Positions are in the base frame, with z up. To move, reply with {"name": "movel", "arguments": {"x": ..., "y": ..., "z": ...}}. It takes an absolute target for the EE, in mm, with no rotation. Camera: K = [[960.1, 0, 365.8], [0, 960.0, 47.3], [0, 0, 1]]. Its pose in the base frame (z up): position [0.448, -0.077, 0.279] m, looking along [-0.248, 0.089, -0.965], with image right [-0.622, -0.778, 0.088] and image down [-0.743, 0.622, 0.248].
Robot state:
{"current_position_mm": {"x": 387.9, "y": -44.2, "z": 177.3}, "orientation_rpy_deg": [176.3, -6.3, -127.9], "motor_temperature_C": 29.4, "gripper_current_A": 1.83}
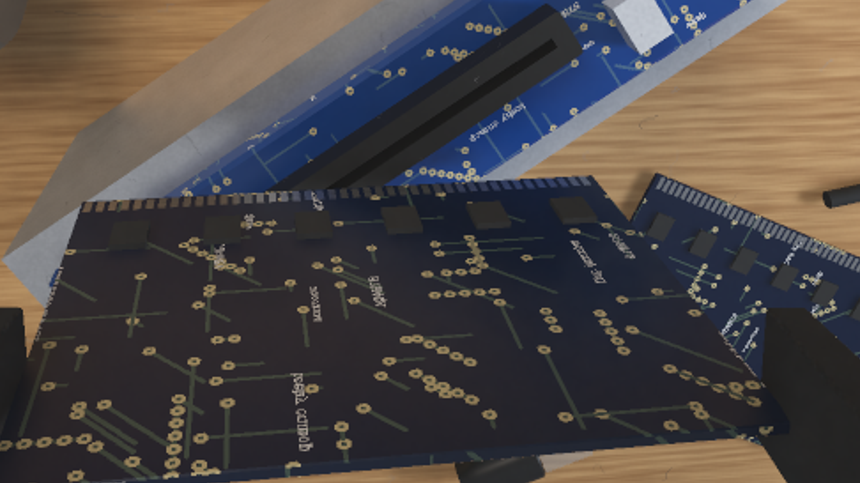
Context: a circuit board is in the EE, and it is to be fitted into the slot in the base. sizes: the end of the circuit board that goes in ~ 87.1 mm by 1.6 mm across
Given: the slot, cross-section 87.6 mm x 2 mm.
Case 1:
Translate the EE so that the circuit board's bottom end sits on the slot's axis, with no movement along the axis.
{"name": "movel", "arguments": {"x": 387.9, "y": -44.3, "z": 177.3}}
